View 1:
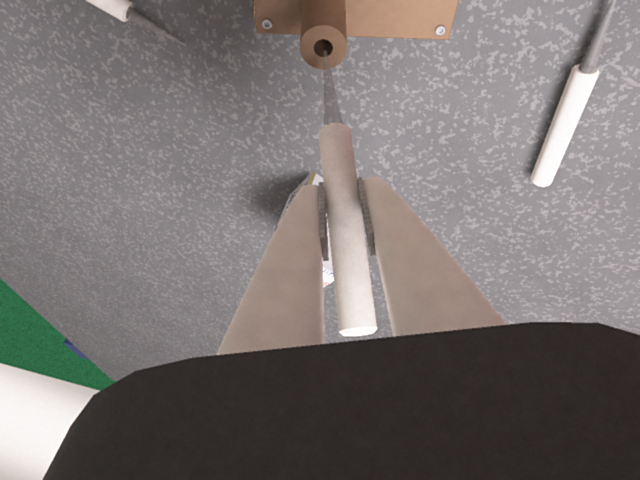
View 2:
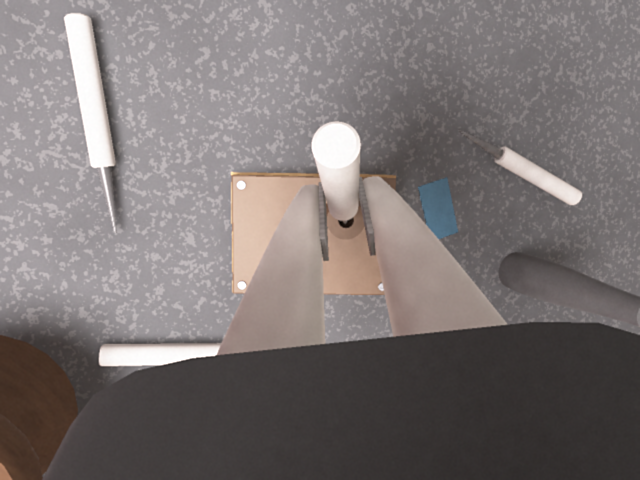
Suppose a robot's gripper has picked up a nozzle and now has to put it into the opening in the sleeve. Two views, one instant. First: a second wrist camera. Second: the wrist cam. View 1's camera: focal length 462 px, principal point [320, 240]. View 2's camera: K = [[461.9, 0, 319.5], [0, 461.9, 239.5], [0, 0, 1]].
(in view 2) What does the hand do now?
Tilt the nozzle's tail end 6 degrees right and 17 degrees down in the image, pivoting on its tip. Move the nozzle 1 mm right. Then push it straight in.

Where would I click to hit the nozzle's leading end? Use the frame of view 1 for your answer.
[325, 51]

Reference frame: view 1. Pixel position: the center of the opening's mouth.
[323, 48]

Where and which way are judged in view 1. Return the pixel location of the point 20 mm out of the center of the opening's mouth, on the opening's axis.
[322, 78]

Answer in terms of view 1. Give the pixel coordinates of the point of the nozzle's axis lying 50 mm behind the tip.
[338, 167]

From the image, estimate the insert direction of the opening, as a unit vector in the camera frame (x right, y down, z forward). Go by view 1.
[0.01, -0.80, 0.60]

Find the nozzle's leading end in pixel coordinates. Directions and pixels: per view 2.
[345, 222]

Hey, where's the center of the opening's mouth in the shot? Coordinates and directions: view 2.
[346, 220]

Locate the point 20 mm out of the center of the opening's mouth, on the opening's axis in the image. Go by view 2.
[350, 226]

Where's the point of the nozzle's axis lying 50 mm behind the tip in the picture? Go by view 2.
[342, 197]

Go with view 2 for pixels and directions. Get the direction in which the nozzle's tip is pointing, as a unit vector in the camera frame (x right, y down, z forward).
[0.07, 0.14, 0.99]

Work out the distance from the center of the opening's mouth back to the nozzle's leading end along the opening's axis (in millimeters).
3 mm

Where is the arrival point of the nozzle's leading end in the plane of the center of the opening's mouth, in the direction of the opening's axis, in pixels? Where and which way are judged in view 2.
[344, 221]

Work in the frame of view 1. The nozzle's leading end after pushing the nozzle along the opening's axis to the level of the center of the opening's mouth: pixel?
[325, 47]
